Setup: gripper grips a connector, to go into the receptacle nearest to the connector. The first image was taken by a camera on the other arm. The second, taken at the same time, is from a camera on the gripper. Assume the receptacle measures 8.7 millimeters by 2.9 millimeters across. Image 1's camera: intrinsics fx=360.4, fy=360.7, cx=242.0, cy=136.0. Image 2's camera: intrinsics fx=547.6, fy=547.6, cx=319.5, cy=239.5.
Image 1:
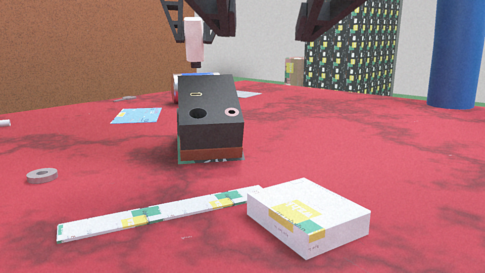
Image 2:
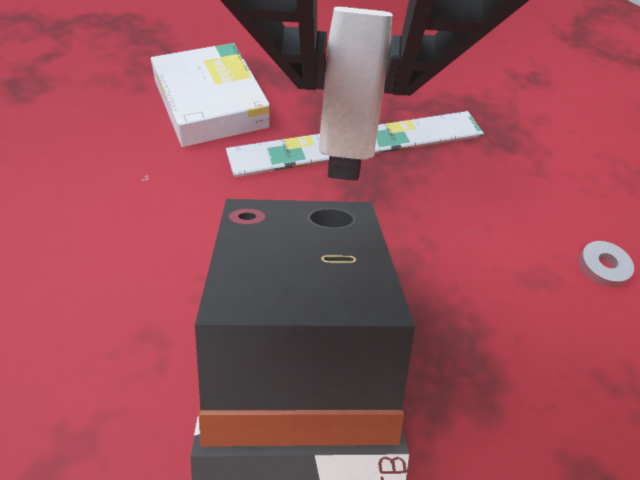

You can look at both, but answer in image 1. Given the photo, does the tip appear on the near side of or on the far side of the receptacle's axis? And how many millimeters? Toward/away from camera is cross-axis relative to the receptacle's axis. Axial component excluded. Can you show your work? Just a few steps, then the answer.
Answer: Image 1: tip at (196, 67), receptacle at (196, 94)
Image 2: tip at (343, 177), receptacle at (338, 259)
Let g be the gap along the axis, d the offset away from image 1's camera, and s the offset to the right in image 1
s ≈ 0.5 mm
In image 1 it looks 21.5 mm out along the axis: 0.83 g + 0.56 d = 21.5
In image 2 it looks 21.0 mm out along the axis: 0.87 g - 0.48 d - 0.04 s = 21.0
Solving: g = 24.9 mm, d = 1.4 mm
Answer: Far side, 1.4 mm

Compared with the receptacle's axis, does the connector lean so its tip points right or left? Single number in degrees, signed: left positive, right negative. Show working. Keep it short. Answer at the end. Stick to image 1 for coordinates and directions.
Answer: Tip at (196, 67)
30 mm back along its center line: (193, 31)
If it were straight, that would be at (195, 32)
The difference has a component of 1.6 px left
At about 1.32 px/mm, that's 1.6 / 1.32 = 1.2 mm
Its back end leans asin(1.2 / 30) = 2° that way, so its tip points right
Answer: -2

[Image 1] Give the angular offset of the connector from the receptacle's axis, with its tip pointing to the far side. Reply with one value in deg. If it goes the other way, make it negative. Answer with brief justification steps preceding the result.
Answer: If it were straight, the connector would be seen about 60° from end-on
It's seen about 63° from end-on
Its back end leans 63 - 60 = 3° to the far side, so its tip points to the near side
Answer: -3
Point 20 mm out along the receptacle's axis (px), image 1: (195, 73)
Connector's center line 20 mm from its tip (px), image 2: (352, 101)
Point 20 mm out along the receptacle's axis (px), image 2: (343, 193)
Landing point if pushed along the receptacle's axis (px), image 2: (336, 261)
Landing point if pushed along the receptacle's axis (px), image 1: (196, 93)
